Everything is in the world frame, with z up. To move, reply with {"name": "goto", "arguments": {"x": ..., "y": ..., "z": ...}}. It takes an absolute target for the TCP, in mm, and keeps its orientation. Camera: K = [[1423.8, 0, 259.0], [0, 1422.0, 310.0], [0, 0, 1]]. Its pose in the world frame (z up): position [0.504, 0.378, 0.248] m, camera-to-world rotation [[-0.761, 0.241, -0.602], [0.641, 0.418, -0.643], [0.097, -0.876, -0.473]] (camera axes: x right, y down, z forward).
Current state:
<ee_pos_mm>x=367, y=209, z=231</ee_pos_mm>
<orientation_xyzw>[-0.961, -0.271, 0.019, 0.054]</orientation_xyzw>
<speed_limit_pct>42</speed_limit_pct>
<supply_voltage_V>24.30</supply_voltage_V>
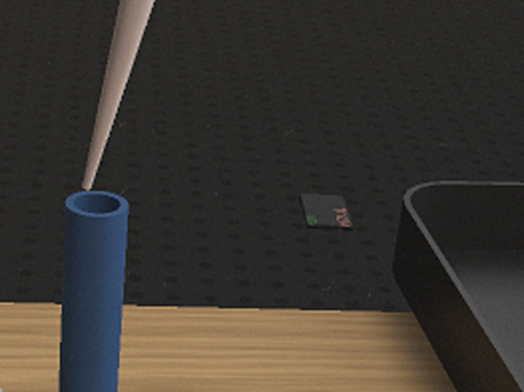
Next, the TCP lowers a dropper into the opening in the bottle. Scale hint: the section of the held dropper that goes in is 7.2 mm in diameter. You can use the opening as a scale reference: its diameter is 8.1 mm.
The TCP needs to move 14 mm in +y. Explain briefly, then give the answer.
Now at x=367, y=209, z=231
Move by x=0, y=14, z=0
x: 367 + 0 = 367
y: 209 + 14 = 223
z: 231 + 0 = 231
Answer: {"name": "goto", "arguments": {"x": 367, "y": 223, "z": 231}}
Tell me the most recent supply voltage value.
24.30 V
